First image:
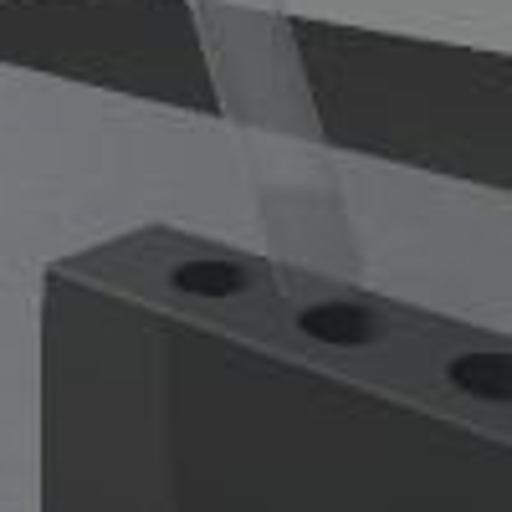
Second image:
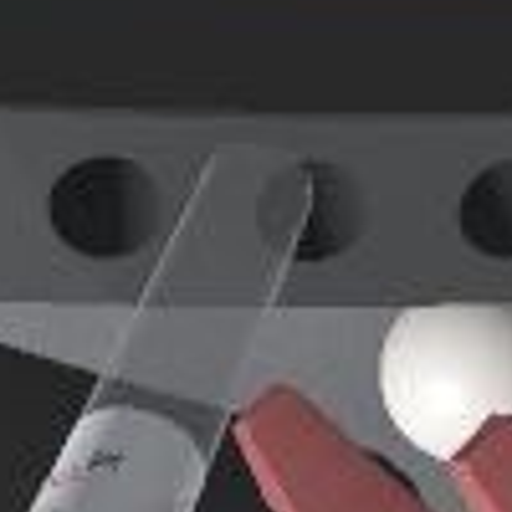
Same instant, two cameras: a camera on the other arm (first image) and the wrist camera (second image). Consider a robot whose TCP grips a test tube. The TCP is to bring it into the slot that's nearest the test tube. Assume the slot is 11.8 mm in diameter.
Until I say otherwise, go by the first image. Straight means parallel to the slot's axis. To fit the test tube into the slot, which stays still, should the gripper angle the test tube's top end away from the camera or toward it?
Angle the top end 2 degrees toward the camera.
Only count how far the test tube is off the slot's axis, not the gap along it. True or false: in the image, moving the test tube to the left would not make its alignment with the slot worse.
False
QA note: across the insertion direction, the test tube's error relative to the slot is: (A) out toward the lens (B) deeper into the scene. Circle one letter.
B
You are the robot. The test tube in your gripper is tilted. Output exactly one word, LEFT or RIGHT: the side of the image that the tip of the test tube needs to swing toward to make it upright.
LEFT
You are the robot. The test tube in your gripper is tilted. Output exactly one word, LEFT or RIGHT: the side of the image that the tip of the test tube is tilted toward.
RIGHT
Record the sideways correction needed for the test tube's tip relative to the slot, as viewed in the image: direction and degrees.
Left, 20°
